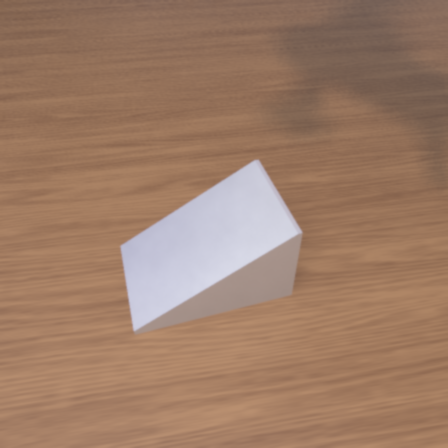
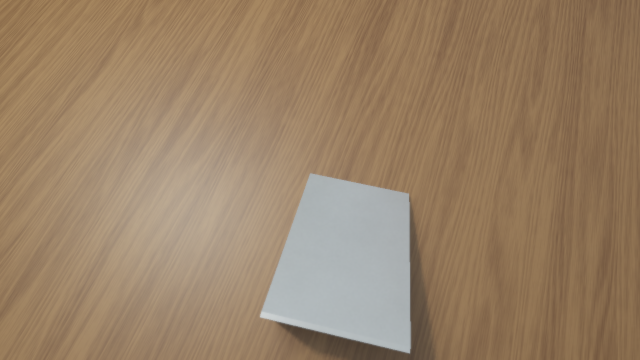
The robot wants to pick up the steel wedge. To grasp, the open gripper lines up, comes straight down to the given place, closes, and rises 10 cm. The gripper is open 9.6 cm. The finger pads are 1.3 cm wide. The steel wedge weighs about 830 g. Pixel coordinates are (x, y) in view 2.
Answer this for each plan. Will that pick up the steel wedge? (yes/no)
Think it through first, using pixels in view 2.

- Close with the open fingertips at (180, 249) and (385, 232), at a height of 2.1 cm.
Way in: a finger hits the steel wedge at (390, 243).
Answer: no
